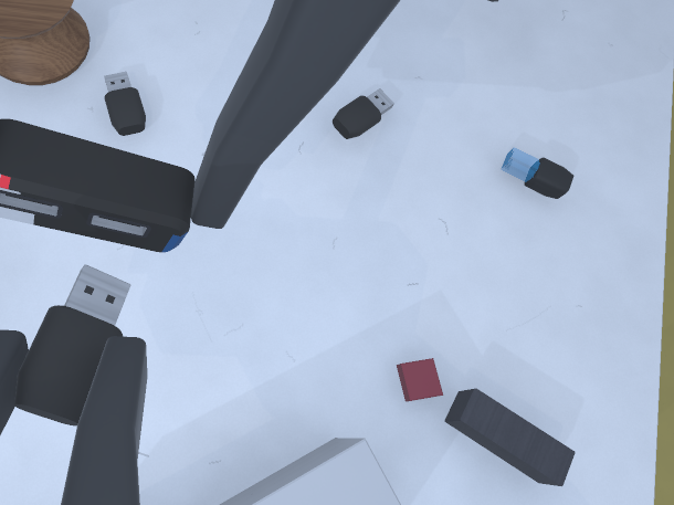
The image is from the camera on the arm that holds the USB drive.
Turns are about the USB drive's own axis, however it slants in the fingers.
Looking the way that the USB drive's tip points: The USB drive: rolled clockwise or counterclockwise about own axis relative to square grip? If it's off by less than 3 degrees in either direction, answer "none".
clockwise
